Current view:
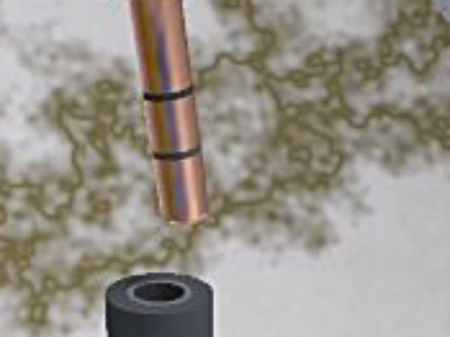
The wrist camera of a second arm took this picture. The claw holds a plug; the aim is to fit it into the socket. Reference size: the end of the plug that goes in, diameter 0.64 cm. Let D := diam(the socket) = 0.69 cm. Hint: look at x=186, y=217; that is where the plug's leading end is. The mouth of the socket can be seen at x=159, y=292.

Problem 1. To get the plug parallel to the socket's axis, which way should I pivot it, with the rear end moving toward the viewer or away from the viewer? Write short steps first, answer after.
If it were straight, the plug would be seen about 71° from end-on
It's seen about 67° from end-on
Its rear end leans 71 - 67 = 4° toward the viewer, so its tip points away from the viewer
Answer: away

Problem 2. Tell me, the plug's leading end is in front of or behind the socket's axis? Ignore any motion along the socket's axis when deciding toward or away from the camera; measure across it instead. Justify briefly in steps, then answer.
Tip at x=186, y=217, socket at x=159, y=292
Gap along the axis ≈ 9.3 mm
Pushed straight in, it lands at x=186, y=284
Its miss has a component of 7.8 px away from the viewer
Scale that way ≈ 2.88 px/mm
Offset = 7.8 / 2.88 = 2.7 mm
Answer: behind

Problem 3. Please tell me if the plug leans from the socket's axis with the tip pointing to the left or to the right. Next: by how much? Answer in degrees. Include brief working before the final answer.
Tip at x=186, y=217
20 mm back along its center line: x=164, y=65
If it were straight, that would be at x=186, y=60
The difference has a component of 22.2 px to the left
At about 8.2 px/mm, that's 22.2 / 8.2 = 2.7 mm
Its rear end leans asin(2.7 / 20) = 8° that way, so its tip points to the right
Answer: right, 8°
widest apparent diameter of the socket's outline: 52 px
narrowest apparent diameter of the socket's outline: 20 px
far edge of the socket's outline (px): x=159, y=282
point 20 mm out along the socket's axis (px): x=157, y=142
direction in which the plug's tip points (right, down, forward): [0.14, 0.83, 0.54]
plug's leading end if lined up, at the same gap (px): x=158, y=224
